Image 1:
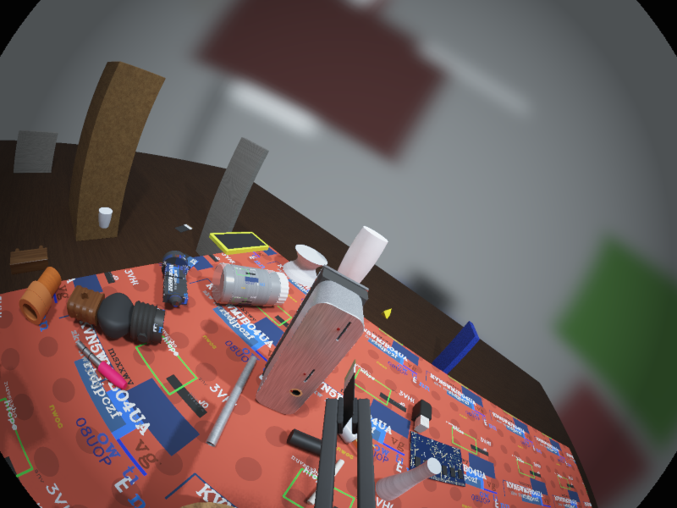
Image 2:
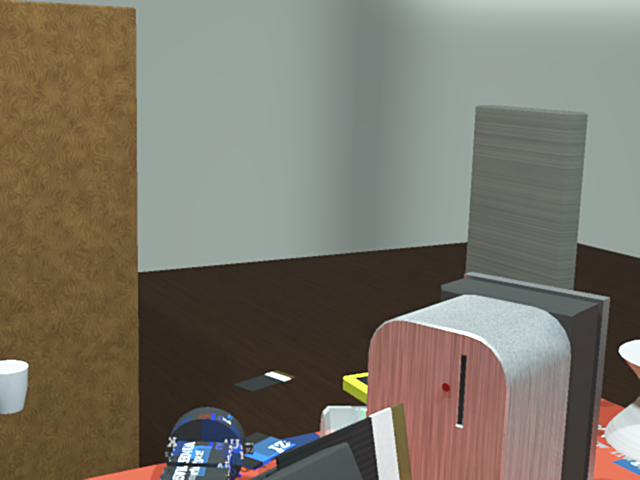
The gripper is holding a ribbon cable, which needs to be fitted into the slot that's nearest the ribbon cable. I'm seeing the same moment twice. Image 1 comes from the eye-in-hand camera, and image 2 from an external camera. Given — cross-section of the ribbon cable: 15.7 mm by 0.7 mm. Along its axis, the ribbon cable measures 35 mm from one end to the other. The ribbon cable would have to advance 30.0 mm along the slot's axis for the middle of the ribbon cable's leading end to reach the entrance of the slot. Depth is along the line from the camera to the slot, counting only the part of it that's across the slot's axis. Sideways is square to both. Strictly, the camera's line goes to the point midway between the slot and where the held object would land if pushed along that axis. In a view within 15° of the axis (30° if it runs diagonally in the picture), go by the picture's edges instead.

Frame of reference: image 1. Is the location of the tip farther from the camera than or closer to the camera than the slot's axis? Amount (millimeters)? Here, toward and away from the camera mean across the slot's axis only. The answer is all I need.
Farther, 3.8 mm
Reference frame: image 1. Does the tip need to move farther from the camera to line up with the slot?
No
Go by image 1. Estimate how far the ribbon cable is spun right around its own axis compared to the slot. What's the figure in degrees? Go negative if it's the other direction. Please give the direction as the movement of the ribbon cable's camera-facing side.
-11
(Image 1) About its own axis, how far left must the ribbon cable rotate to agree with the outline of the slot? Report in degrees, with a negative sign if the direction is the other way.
-11
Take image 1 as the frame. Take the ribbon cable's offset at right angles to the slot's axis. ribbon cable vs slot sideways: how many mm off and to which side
4.2 mm, right
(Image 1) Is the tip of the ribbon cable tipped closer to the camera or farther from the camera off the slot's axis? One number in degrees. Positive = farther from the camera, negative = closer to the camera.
1
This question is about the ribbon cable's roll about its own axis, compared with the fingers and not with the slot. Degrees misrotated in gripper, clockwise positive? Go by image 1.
+19°
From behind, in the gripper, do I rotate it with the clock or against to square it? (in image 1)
against
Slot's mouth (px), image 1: [343, 331]
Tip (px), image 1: [349, 369]
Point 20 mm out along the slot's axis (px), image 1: [342, 352]
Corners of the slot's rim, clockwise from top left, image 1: [349, 321], [351, 322], [338, 340], [336, 339]
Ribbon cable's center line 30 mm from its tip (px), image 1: [347, 413]
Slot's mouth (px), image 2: [461, 391]
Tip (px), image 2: [406, 442]
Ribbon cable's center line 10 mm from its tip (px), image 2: [375, 457]
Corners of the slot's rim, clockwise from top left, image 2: [460, 355], [465, 356], [461, 426], [456, 424]
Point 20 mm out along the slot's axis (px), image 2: [411, 415]
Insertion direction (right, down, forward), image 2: [0.63, -0.13, 0.77]
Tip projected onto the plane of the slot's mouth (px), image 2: [482, 402]
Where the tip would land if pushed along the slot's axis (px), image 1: [350, 336]
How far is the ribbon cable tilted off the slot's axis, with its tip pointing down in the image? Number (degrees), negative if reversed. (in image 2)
1
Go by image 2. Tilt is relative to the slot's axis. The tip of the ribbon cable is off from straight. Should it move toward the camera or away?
away
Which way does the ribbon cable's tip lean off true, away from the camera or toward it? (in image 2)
Toward
